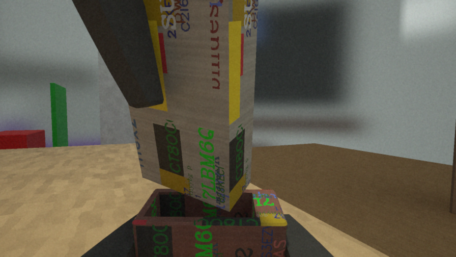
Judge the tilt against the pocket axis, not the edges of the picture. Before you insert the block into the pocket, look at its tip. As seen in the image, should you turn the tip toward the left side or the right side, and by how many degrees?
The left side, 2 degrees
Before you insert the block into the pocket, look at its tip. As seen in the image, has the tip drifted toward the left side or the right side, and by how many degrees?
The right side, 2 degrees
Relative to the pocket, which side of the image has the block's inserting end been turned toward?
Right
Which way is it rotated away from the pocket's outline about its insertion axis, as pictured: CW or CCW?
CW
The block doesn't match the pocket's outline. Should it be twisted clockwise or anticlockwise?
anticlockwise
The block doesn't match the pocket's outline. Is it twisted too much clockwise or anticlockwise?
clockwise
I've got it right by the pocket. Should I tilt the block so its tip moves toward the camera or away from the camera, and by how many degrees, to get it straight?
Tip toward the camera, 14°
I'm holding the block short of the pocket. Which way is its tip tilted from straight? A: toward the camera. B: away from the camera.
B
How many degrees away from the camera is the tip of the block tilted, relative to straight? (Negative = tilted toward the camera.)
14°
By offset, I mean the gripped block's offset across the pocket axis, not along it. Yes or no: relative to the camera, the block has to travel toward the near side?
No
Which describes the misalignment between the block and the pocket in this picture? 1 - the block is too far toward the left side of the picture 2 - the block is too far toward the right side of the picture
1
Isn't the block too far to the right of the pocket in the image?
No
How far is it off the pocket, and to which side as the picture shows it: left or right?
3 mm to the left
